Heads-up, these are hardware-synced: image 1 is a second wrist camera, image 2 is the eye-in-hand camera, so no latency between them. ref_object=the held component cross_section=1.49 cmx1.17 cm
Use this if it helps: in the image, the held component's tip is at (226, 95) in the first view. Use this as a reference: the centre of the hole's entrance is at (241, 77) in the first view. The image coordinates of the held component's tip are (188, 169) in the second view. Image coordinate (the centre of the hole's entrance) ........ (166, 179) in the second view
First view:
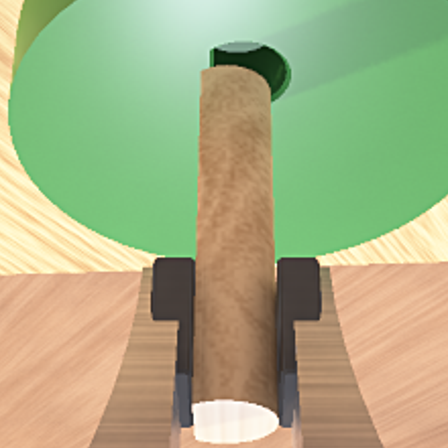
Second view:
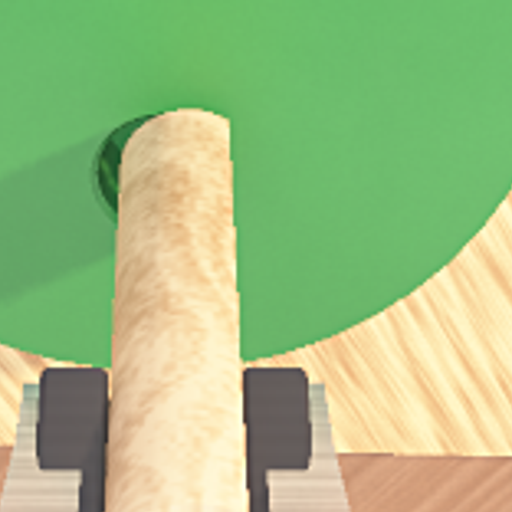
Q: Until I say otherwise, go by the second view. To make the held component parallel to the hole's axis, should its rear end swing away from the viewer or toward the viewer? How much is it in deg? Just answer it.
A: 1° away
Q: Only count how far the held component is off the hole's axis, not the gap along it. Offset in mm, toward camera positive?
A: 2.7 mm
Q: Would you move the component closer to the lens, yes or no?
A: No
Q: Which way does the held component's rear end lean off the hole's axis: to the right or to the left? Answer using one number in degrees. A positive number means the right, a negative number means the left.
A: 2
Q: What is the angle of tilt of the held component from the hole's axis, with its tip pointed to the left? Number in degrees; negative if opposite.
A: 2
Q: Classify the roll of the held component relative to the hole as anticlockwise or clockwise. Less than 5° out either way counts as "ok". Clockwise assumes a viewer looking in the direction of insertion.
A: ok
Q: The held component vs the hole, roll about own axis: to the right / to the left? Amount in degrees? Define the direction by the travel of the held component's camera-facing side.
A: 0°
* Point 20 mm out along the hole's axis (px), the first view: (246, 171)
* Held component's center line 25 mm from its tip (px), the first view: (226, 216)
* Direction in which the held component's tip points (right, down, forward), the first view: [0.00, -0.84, 0.54]
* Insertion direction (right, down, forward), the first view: [-0.03, -0.84, 0.54]
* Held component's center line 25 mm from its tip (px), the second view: (190, 308)
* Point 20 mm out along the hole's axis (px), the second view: (158, 288)
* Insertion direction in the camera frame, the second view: [0.03, -0.64, 0.77]
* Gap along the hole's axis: 1.8 mm
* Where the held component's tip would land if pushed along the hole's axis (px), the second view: (188, 160)
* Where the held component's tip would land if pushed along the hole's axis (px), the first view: (226, 88)
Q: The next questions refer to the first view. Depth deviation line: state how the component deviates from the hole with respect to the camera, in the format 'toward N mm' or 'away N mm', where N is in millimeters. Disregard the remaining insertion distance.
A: away 2.5 mm
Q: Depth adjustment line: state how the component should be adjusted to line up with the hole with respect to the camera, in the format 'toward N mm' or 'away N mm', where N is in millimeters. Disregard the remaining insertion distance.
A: toward 2.5 mm
